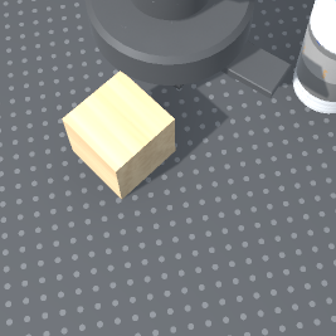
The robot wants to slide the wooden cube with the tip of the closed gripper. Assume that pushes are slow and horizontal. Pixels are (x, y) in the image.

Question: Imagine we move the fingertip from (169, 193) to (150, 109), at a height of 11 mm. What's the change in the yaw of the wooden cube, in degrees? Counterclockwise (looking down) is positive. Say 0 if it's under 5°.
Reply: 48
